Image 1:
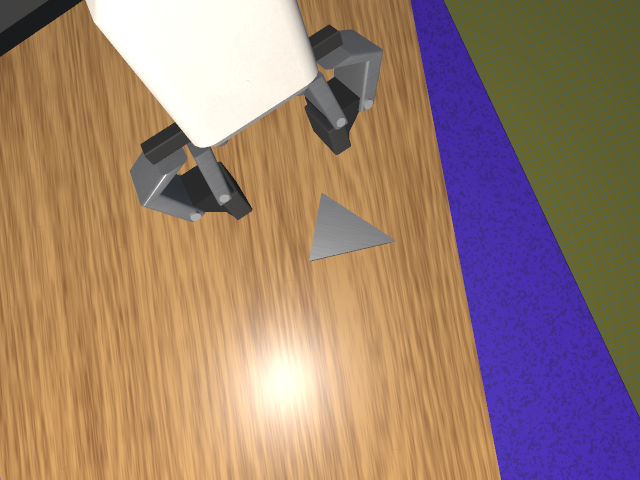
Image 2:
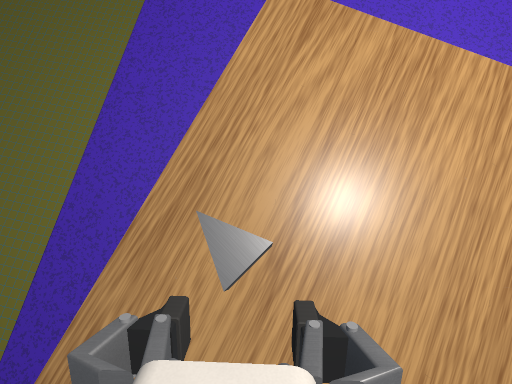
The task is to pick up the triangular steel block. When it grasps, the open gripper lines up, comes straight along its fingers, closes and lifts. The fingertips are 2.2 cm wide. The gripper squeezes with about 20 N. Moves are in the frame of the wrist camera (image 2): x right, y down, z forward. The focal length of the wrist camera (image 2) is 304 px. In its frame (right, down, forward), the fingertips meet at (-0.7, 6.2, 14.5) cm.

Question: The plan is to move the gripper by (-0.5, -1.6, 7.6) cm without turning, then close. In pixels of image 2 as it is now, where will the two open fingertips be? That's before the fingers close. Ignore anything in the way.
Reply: (205, 254) and (272, 256)

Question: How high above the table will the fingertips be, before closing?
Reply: 2.8 cm

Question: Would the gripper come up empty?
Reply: Yes

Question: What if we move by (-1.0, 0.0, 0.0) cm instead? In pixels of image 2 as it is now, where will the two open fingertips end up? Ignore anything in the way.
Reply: (169, 319) and (271, 322)

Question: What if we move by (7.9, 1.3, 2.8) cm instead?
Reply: (339, 320) and (425, 323)

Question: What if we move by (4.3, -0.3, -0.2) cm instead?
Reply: (280, 314) and (385, 318)

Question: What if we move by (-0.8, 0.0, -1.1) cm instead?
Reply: (167, 329) and (277, 333)
